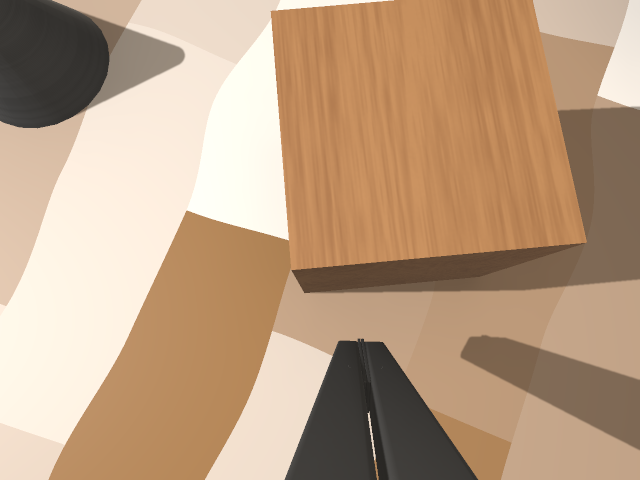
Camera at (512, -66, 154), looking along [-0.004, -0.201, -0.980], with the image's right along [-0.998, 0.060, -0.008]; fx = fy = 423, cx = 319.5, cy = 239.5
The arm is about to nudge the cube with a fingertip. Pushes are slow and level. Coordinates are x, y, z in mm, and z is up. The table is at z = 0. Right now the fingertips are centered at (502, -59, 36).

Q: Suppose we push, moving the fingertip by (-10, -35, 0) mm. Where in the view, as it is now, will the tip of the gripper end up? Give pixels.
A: (386, 223)

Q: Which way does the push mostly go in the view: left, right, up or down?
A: up

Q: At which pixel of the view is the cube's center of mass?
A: (395, 169)

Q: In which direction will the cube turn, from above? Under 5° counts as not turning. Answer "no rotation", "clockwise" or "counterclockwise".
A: no rotation

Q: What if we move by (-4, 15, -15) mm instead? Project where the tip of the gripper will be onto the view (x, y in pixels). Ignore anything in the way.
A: (372, 400)

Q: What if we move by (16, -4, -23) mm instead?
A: (302, 338)
